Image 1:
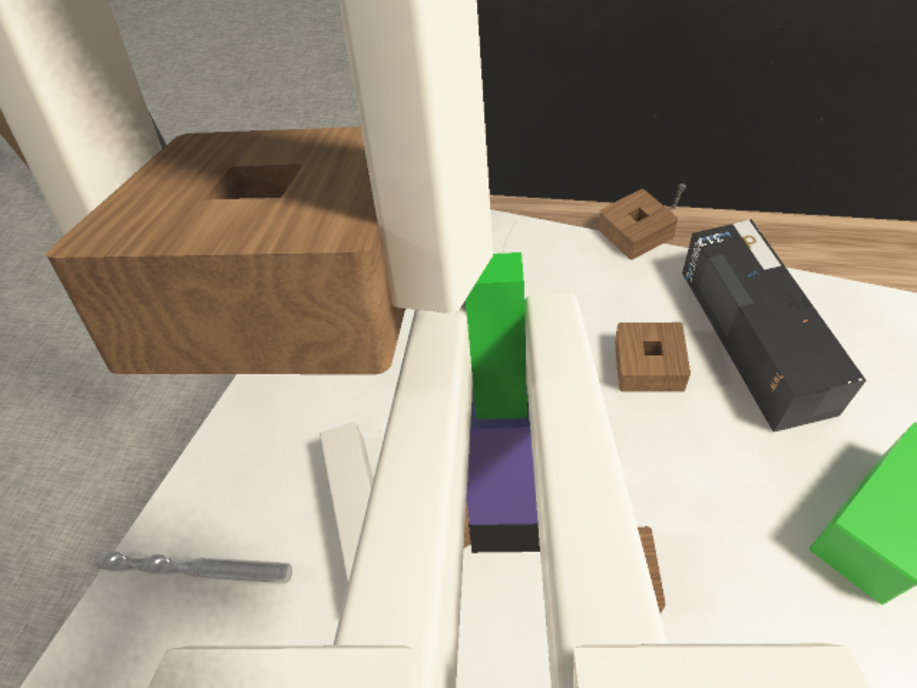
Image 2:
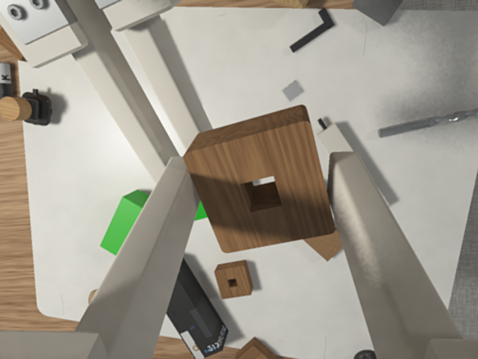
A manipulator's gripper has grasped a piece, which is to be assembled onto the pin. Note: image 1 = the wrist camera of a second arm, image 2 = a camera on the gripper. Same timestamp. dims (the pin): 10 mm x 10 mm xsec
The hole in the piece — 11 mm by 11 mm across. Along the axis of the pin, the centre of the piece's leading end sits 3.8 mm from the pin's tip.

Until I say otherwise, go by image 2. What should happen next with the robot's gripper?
Twist the piece 3 degrees anticlockwise, as seen from its rear end. Move the piece 22.3 mm to the left and 26.6 mm away from the viewer. Then slide it straight on.

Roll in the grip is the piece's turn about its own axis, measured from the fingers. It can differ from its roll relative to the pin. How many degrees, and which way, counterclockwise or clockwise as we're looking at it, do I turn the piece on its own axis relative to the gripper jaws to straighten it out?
14 degrees clockwise

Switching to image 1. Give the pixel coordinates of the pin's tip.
(493, 267)

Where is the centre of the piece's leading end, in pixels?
(286, 291)

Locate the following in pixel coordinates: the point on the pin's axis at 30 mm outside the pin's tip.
(483, 86)

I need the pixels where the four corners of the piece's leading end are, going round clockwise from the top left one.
(213, 232), (426, 227), (389, 376), (103, 375)

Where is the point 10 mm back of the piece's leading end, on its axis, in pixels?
(270, 236)

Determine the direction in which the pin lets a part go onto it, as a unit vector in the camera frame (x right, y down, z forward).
[0.08, 0.80, 0.59]

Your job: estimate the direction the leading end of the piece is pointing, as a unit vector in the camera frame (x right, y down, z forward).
[0.07, 0.78, 0.62]

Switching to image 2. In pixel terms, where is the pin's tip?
(197, 209)

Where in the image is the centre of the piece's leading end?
(263, 169)

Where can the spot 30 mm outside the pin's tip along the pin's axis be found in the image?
(180, 259)

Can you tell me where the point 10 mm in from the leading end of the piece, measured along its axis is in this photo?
(262, 182)

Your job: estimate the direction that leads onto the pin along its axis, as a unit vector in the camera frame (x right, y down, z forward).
[0.08, -0.48, 0.87]

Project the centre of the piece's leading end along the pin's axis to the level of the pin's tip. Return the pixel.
(264, 165)

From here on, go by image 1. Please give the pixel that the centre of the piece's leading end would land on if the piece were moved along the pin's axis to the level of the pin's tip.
(292, 311)
